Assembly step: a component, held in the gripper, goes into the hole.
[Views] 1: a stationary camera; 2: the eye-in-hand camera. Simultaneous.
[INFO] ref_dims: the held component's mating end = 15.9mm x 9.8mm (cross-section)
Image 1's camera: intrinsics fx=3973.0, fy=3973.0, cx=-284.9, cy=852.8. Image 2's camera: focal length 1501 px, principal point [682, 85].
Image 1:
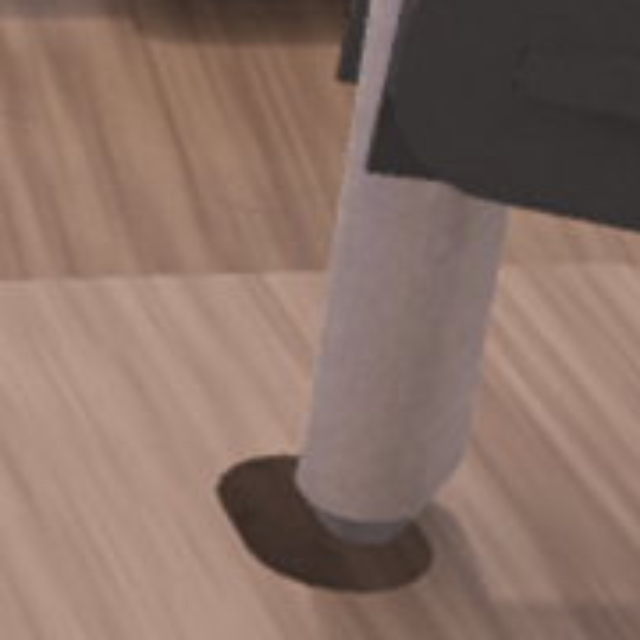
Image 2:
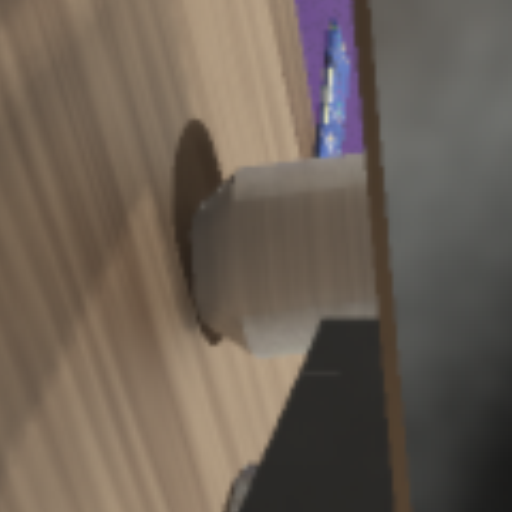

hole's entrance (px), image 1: [323, 521]
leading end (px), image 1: [372, 511]
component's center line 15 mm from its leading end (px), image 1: [402, 340]
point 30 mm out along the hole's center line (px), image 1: [391, 158]
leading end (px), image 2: [203, 267]
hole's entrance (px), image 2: [206, 232]
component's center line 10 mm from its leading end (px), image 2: [324, 252]
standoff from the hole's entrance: 0.5 mm
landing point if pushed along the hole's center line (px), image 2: [197, 268]
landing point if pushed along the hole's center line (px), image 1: [371, 516]
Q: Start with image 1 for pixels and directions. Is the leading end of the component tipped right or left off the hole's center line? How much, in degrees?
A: 1 deg right
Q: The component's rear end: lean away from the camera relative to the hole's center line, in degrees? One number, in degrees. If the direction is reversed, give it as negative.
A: -4
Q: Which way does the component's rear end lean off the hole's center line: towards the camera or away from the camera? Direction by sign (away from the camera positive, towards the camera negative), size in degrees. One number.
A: -4
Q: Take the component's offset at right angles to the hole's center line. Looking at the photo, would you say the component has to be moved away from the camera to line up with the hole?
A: No
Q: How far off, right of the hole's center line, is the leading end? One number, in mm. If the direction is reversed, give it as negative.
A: +3.5
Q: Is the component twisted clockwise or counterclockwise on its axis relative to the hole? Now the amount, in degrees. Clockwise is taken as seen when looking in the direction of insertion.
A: 44 deg clockwise
